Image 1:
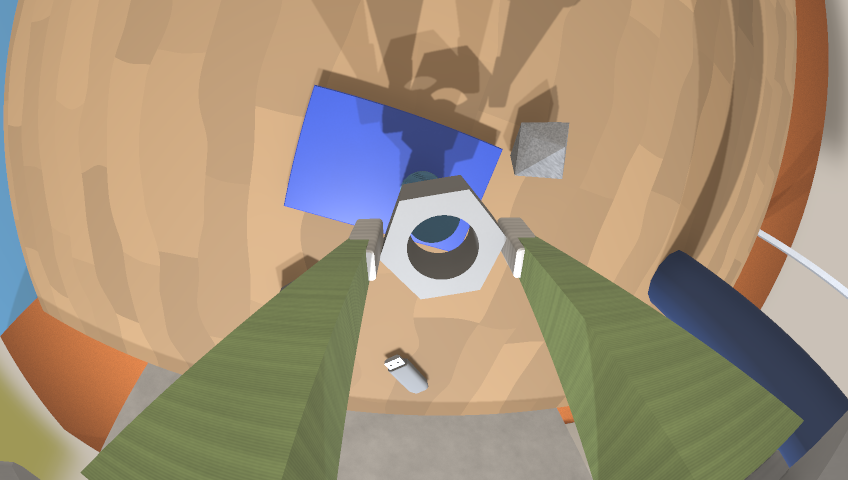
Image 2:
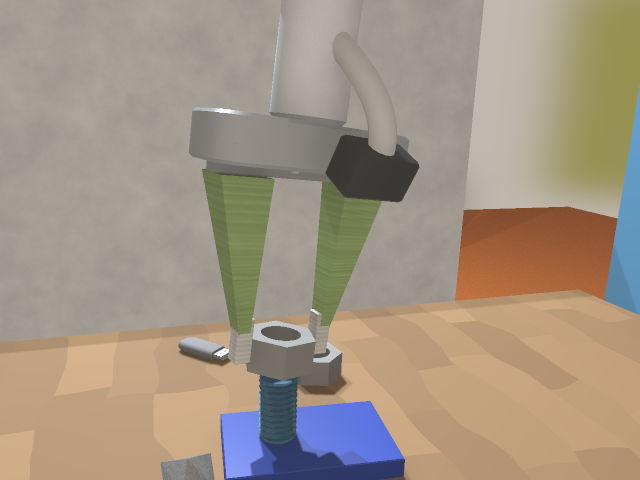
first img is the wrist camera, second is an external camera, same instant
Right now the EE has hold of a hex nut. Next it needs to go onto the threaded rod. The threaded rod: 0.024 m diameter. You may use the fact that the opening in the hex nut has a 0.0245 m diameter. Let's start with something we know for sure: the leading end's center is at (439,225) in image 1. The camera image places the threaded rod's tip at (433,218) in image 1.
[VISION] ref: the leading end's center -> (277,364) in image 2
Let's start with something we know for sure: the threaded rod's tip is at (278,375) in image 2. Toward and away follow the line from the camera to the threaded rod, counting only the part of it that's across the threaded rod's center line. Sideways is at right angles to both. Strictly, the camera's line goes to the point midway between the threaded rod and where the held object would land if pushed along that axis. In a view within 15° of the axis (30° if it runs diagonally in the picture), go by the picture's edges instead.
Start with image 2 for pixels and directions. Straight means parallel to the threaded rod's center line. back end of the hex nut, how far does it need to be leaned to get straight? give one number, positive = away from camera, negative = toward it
-3°
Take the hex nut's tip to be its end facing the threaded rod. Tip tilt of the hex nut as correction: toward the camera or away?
As correction, the tip should be tilted 3° away from the camera.
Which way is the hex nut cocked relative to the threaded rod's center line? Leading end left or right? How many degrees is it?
left, 6 deg
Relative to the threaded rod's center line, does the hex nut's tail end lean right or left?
right
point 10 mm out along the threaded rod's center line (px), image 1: (438,228)
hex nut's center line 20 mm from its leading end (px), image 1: (443,248)
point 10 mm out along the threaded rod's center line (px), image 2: (278,360)
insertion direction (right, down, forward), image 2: [-0.03, 0.97, 0.23]
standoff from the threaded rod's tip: 7.2 mm
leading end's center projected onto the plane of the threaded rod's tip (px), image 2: (276,375)
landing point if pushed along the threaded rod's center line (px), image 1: (436,219)
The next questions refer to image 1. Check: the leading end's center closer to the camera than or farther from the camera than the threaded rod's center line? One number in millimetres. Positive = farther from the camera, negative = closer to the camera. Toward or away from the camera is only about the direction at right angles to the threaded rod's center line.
0.6
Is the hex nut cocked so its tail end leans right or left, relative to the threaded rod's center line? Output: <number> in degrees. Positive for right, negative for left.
-6
